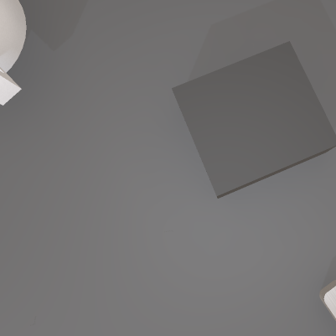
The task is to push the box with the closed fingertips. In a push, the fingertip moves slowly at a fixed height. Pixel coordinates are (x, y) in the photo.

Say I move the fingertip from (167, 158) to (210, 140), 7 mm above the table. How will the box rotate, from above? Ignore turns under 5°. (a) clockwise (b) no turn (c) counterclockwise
b
